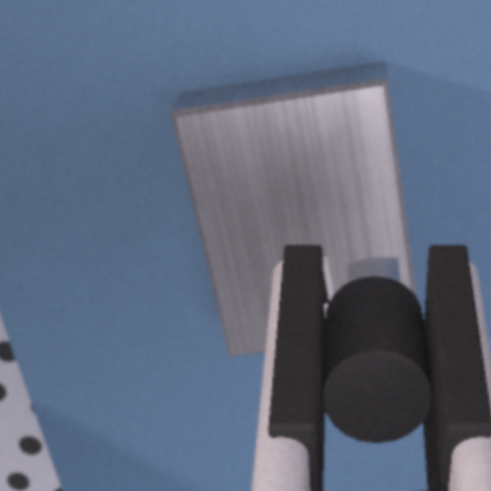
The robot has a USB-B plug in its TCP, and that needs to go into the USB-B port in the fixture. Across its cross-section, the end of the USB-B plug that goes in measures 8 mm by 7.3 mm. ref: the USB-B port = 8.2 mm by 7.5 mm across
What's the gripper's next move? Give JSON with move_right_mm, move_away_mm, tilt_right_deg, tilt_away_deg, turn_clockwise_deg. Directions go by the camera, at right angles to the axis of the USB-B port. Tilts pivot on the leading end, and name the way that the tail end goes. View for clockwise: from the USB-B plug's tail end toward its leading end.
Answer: {"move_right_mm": -10.7, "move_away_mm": 15.1, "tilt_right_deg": 0, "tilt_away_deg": 0, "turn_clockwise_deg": -9}
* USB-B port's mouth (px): (305, 285)
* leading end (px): (372, 282)
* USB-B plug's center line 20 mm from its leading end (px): (375, 347)
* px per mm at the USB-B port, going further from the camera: 5.0
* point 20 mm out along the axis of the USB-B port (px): (300, 337)
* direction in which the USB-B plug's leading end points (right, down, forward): [0.00, -0.46, 0.89]
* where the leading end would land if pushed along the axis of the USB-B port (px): (369, 209)
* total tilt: 0°
